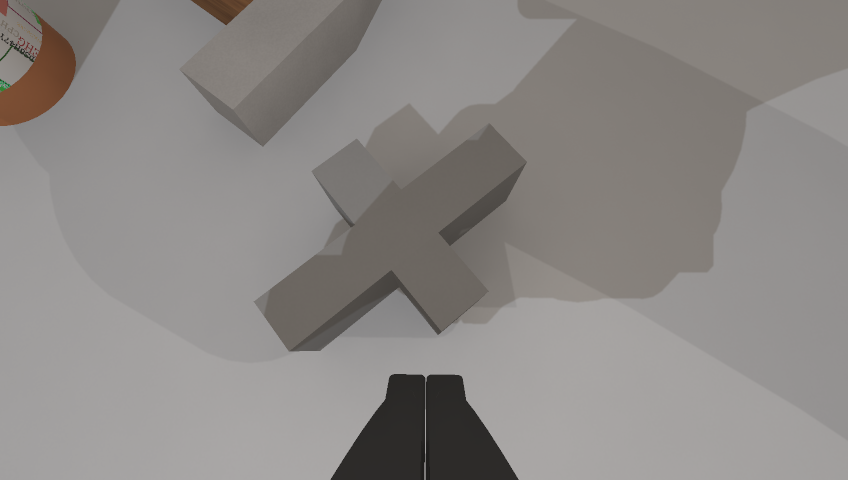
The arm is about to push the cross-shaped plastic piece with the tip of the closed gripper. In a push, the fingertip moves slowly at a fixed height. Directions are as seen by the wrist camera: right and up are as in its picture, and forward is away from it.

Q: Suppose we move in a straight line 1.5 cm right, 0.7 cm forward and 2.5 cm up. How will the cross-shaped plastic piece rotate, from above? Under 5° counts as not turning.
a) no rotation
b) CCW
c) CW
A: b

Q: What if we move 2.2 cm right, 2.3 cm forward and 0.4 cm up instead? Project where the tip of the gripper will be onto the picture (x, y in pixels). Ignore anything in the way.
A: (496, 351)

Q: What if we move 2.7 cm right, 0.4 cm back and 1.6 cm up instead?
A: (534, 335)
